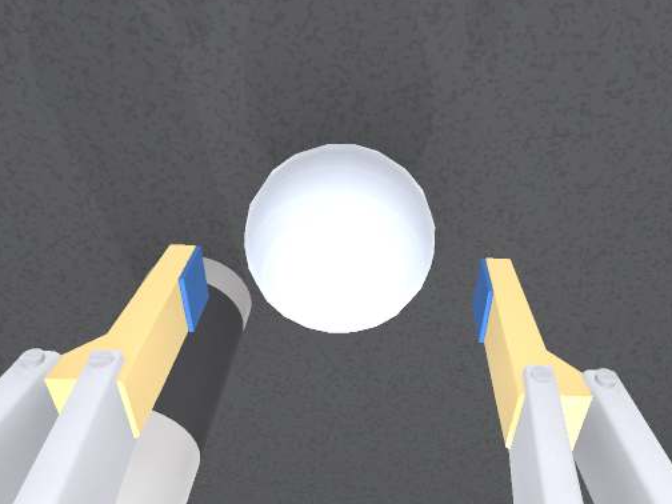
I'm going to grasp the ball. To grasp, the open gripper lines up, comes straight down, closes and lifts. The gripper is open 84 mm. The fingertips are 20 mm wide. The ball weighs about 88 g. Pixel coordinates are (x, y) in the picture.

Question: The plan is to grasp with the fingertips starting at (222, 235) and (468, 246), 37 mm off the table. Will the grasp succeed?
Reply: Yes.
